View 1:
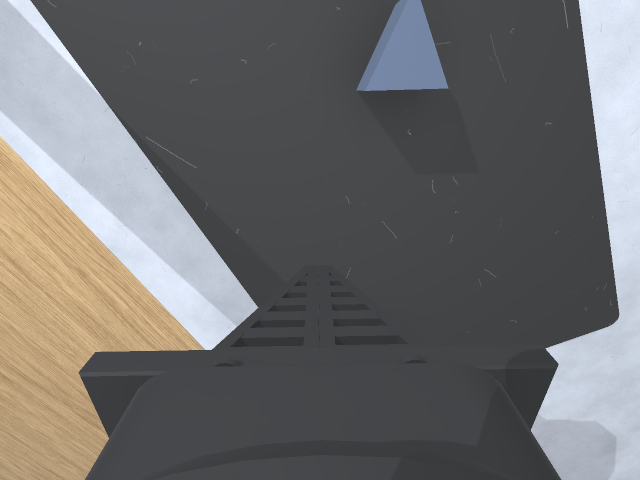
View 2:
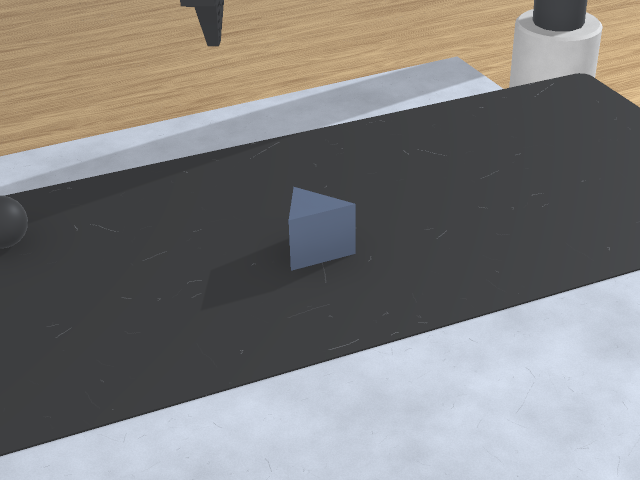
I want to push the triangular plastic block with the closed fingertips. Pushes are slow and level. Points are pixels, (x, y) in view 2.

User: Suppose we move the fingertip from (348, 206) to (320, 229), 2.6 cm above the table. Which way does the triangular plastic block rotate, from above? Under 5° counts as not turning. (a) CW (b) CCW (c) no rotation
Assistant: a
